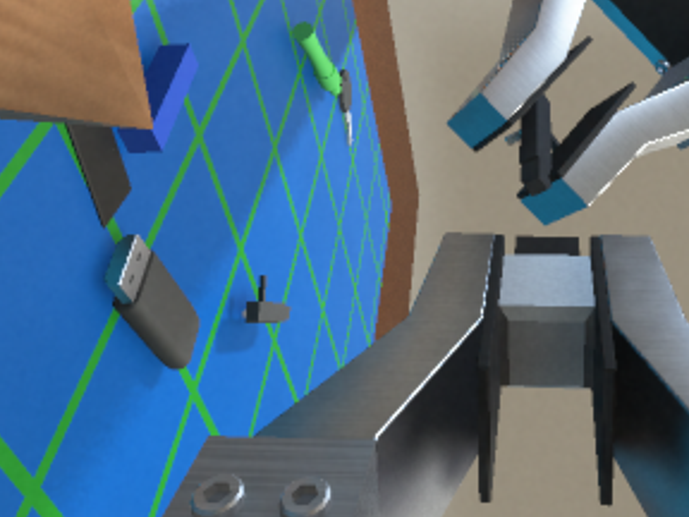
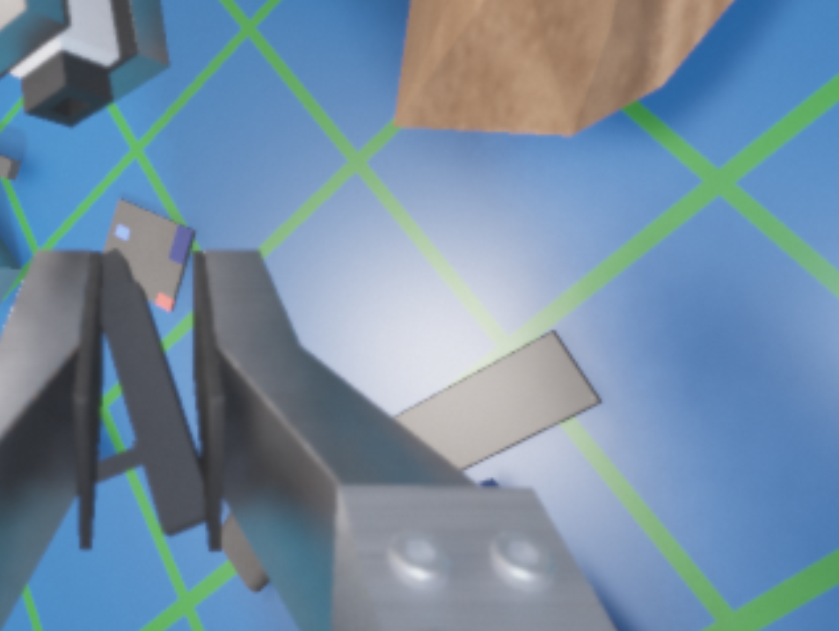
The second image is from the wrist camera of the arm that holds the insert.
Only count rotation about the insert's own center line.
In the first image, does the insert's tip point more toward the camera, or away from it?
toward
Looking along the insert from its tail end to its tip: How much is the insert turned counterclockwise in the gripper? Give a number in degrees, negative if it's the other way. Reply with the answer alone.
16
